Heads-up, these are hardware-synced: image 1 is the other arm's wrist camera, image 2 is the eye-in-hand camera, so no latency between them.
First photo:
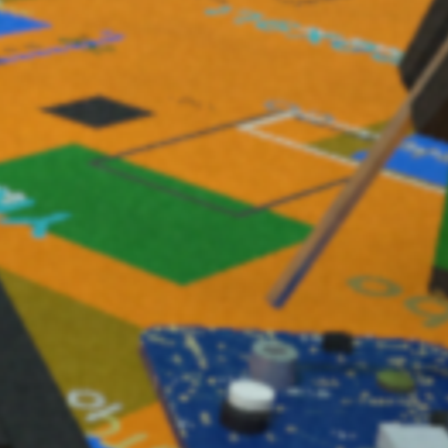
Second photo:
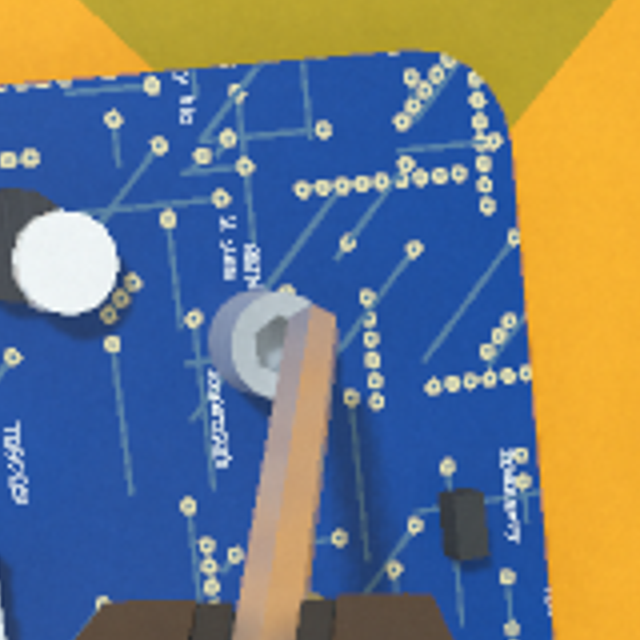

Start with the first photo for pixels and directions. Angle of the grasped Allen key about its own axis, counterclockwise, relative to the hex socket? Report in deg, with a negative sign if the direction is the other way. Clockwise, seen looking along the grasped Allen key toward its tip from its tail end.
-1
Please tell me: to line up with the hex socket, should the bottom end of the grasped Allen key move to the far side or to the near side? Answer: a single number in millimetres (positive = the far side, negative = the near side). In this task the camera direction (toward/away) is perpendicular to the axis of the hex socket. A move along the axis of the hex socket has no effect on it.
0.9
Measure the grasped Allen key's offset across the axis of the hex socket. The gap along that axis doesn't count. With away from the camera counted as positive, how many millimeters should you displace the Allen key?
0.9 mm
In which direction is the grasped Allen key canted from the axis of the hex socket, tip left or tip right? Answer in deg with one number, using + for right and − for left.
-20
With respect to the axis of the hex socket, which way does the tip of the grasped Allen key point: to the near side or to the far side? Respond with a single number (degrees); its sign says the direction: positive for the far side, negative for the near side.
18
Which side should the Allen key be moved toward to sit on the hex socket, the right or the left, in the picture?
right
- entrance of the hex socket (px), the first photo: (275,350)
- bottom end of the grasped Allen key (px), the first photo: (274,302)
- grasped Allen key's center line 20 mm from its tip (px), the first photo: (339,210)
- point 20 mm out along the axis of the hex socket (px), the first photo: (295,226)
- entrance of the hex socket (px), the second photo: (281,345)
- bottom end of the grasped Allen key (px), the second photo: (313,328)
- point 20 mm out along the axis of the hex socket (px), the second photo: (394,364)
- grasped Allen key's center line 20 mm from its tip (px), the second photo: (295,453)
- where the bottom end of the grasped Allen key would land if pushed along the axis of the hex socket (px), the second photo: (271,323)
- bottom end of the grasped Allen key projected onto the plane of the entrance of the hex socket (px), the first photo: (266,351)
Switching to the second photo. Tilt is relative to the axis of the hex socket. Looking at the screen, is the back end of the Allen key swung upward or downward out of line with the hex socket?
downward
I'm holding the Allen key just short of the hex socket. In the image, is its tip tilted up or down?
Up
